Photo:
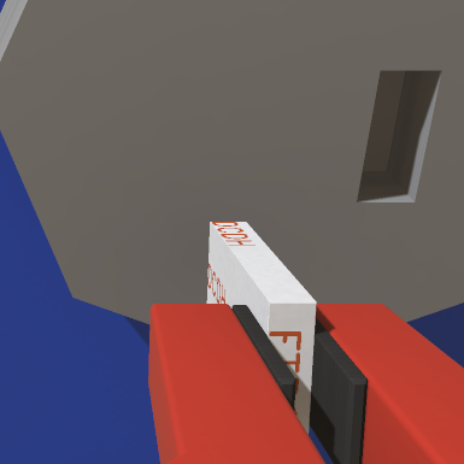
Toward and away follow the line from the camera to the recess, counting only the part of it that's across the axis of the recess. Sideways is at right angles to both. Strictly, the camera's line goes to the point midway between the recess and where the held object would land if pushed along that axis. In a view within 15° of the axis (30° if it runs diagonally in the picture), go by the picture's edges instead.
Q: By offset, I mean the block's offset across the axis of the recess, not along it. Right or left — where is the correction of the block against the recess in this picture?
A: Right

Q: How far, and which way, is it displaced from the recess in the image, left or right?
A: 27 mm left

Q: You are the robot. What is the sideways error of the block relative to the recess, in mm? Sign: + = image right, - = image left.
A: -27 mm

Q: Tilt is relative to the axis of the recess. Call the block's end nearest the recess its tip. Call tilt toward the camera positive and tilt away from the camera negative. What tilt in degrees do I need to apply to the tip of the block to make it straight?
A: +12°

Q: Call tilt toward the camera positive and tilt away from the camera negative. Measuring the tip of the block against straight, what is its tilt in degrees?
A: -12°
